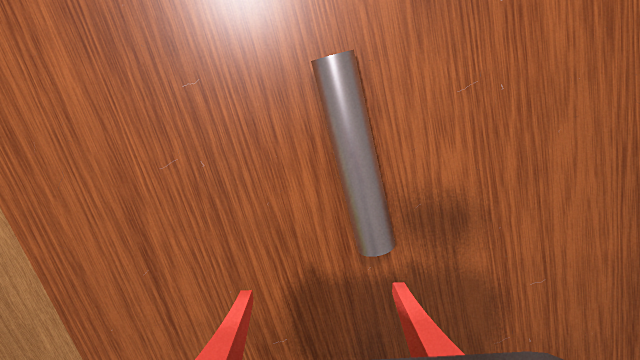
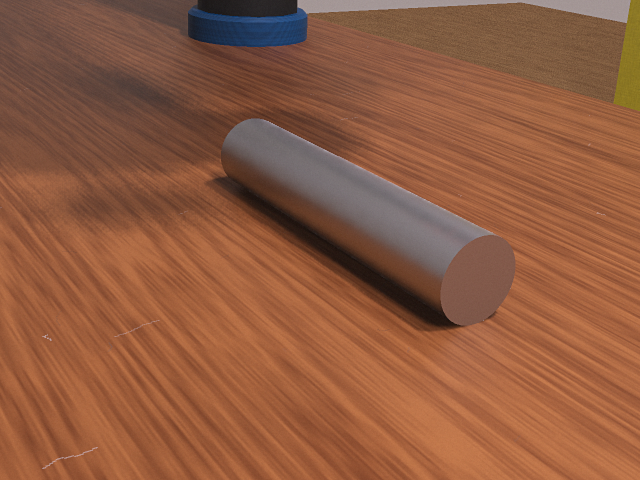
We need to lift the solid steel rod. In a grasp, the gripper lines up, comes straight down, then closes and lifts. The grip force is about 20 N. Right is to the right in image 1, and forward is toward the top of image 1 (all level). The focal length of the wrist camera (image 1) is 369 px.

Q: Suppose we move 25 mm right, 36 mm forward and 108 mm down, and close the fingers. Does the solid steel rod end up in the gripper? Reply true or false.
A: true

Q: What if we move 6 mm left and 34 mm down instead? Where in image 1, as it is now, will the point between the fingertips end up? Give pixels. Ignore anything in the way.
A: (309, 254)

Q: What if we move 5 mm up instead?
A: (323, 298)
